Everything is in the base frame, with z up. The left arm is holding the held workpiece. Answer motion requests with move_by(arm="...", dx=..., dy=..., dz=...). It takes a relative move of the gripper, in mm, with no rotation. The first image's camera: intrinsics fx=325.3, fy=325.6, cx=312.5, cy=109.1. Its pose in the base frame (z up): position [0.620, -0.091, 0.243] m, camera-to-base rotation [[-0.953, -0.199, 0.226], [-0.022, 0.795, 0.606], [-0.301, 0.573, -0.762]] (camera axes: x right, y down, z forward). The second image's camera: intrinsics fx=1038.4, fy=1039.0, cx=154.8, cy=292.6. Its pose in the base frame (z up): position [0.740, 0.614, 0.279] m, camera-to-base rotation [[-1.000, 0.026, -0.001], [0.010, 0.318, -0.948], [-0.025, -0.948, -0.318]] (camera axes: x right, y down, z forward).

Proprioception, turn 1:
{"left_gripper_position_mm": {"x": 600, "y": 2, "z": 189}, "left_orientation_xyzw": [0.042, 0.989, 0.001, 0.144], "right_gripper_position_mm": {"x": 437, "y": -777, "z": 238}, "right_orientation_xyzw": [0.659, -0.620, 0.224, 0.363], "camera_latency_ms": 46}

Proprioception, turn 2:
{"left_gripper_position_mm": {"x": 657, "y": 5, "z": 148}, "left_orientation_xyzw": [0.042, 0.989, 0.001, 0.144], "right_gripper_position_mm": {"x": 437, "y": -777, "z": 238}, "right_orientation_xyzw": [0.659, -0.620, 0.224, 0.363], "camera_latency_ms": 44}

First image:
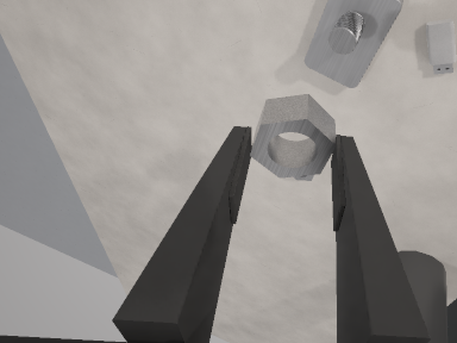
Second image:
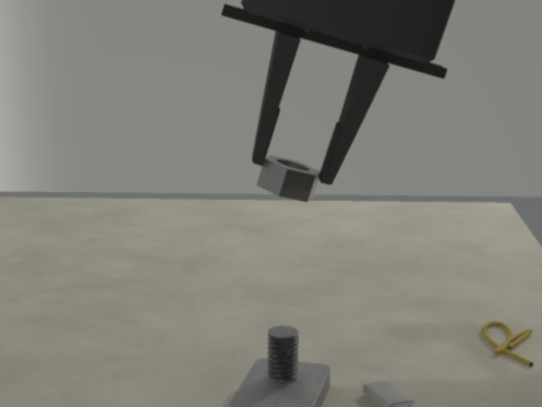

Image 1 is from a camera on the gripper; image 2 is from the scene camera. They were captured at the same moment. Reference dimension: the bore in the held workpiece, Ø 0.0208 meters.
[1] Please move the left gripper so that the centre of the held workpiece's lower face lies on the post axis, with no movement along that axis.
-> move_by(arm="left", dx=-1, dy=-1, dz=0)

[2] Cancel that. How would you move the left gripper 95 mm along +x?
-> move_by(arm="left", dx=95, dy=0, dz=0)
